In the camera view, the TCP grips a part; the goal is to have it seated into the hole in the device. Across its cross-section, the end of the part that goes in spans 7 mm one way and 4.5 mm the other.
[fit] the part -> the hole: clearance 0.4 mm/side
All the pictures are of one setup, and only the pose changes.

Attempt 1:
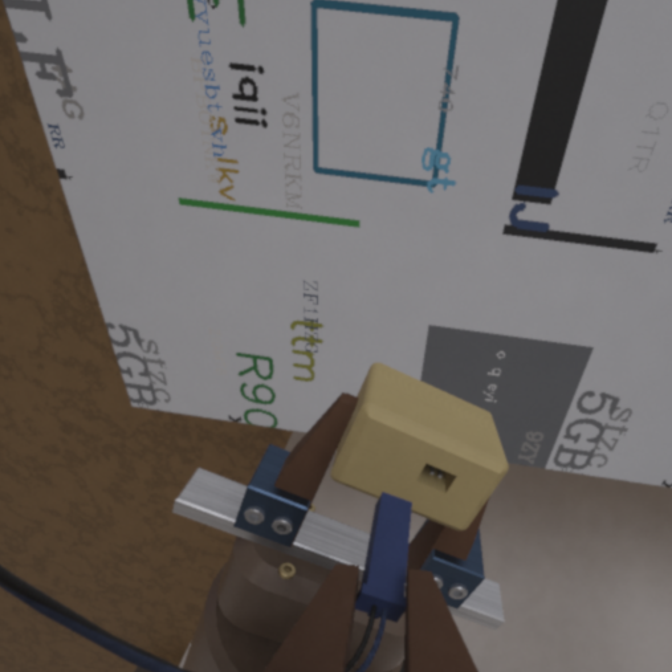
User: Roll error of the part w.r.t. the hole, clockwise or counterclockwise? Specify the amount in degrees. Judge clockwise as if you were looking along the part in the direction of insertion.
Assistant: Counterclockwise, 3°
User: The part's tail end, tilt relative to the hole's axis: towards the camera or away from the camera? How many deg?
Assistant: Away, 6°
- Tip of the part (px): (393, 502)
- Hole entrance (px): (436, 478)

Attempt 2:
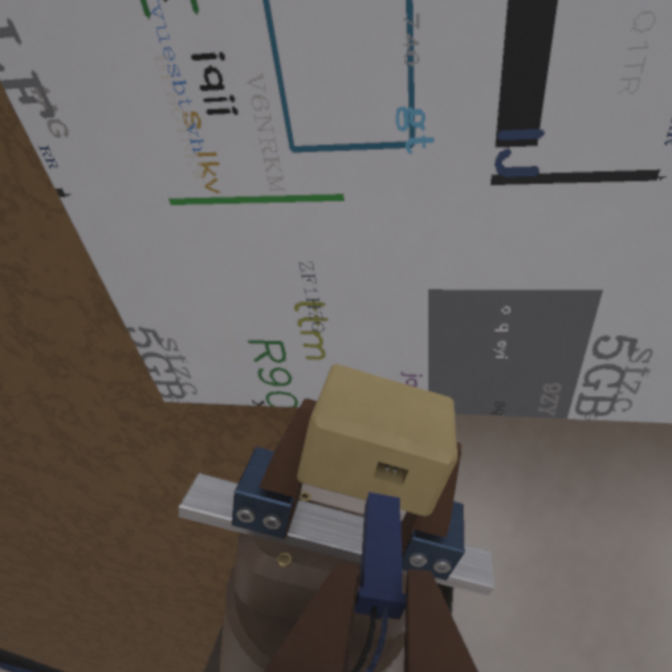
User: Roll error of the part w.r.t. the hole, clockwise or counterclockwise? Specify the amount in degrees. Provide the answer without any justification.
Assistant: Counterclockwise, 2°
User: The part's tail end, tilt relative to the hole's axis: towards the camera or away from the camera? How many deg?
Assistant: Away, 1°
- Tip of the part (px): (382, 501)
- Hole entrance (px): (390, 473)

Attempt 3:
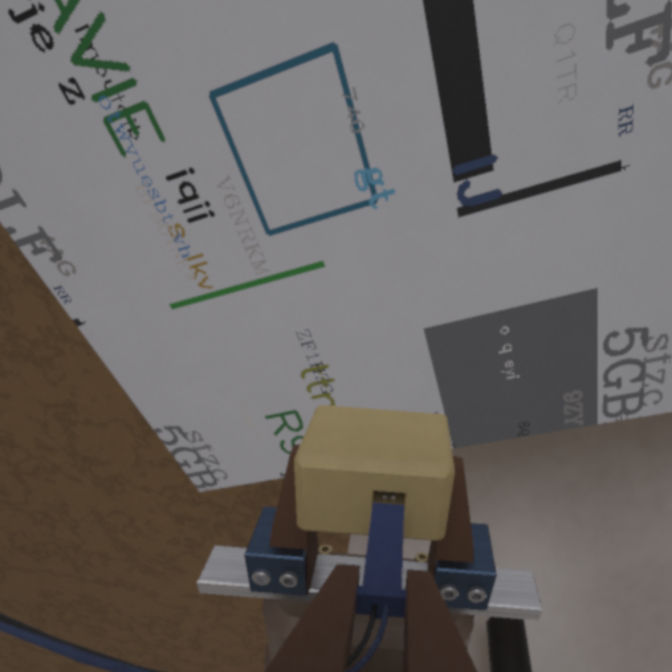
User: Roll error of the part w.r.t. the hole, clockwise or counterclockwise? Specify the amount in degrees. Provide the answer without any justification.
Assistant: 0°
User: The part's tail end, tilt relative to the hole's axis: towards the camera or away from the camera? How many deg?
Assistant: 0°
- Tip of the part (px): (387, 511)
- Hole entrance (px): (388, 501)

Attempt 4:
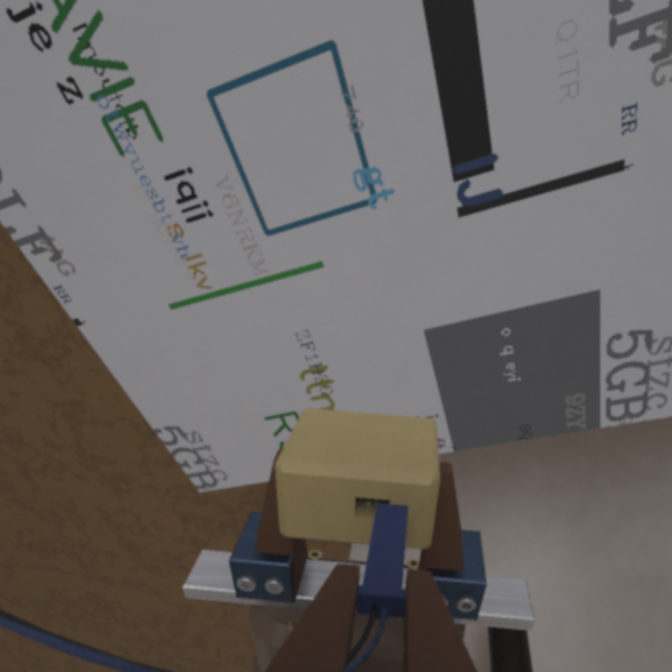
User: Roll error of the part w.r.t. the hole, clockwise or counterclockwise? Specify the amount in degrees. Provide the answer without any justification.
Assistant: Counterclockwise, 2°
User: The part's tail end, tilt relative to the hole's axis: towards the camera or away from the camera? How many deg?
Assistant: 0°
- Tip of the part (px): (392, 511)
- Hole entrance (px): (372, 508)

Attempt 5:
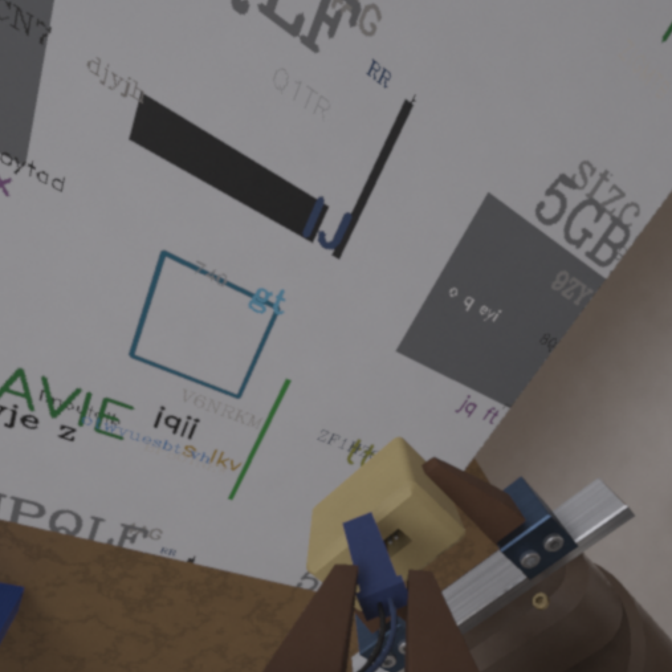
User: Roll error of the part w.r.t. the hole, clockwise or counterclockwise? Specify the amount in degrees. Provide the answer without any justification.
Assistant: Clockwise, 25°
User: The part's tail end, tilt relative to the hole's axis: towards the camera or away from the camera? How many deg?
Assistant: Towards, 4°
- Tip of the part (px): (359, 524)
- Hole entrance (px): (393, 543)

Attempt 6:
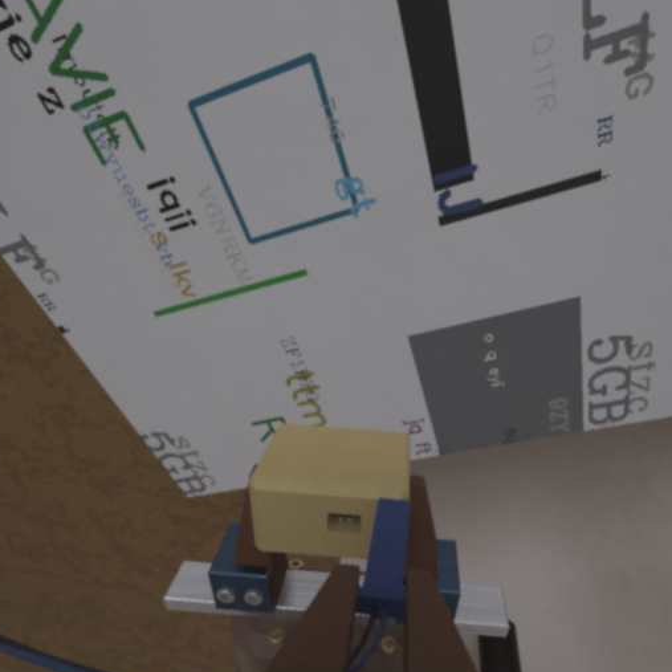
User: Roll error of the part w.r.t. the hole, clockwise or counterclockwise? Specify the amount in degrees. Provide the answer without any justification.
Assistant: 0°
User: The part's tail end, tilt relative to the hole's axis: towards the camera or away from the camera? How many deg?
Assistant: Away, 4°
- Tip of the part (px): (394, 506)
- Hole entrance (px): (344, 523)
